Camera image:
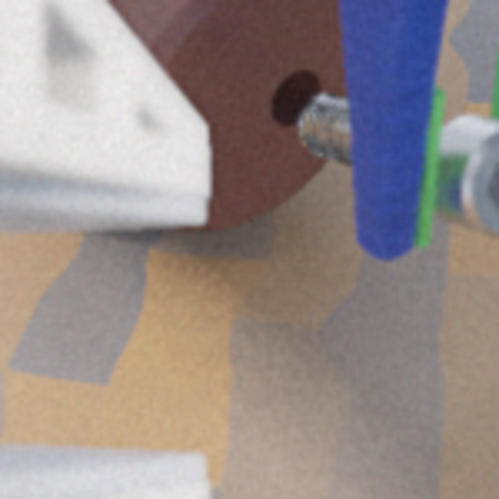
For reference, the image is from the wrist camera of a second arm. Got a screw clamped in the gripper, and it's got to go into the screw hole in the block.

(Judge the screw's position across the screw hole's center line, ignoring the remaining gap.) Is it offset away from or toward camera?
Toward
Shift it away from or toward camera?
Away
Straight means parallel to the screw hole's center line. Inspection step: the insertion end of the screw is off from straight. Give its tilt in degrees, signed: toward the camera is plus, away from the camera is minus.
-17°
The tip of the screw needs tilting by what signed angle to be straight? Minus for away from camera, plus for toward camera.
+17°
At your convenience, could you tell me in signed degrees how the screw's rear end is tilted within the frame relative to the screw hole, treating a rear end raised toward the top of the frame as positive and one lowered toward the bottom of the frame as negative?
+11°
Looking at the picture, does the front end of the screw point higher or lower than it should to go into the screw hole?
lower
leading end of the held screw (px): (323, 124)
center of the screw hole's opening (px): (296, 98)
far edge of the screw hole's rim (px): (312, 110)
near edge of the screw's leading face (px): (301, 110)
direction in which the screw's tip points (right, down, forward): [-0.53, -0.28, 0.80]
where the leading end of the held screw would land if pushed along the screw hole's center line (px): (287, 97)
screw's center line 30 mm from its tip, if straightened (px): (480, 244)
